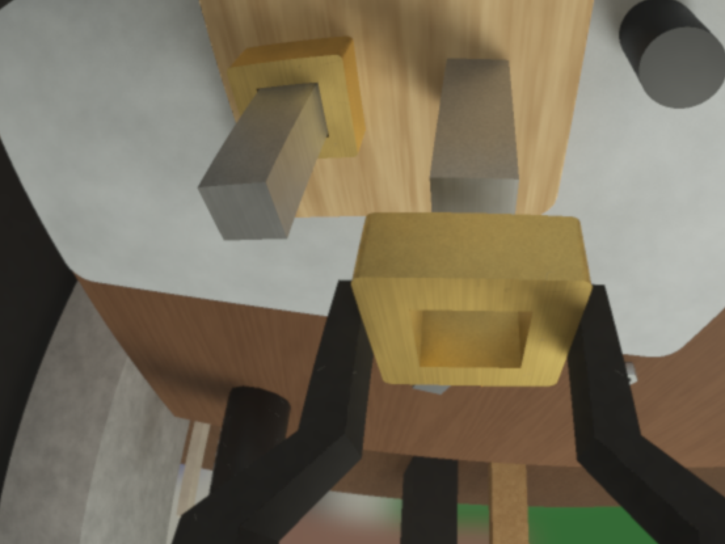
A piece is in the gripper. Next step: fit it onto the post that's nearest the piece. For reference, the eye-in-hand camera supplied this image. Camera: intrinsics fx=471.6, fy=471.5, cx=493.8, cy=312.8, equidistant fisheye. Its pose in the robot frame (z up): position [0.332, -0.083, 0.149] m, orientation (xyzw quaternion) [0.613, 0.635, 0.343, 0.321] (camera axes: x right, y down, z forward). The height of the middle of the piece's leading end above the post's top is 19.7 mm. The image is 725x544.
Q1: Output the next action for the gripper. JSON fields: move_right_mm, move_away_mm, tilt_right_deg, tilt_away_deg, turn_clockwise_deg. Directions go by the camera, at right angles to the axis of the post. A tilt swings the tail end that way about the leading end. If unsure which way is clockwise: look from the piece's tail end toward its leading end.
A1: {"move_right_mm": 0.1, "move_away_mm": 0.1, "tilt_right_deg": 0, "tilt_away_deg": 0, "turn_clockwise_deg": 0}

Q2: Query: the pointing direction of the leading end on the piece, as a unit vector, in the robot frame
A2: [0.00, 0.00, -1.00]

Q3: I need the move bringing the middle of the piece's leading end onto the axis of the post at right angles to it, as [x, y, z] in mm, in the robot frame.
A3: [0.1, 0.1, 0.0]

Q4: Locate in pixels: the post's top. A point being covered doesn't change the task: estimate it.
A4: (473, 210)

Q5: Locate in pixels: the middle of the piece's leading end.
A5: (471, 279)

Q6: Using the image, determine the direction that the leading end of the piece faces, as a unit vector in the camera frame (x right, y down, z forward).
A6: [-0.02, -0.83, 0.56]

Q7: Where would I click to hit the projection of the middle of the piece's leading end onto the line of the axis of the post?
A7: (471, 279)

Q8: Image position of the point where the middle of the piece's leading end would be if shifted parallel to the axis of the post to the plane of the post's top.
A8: (473, 210)
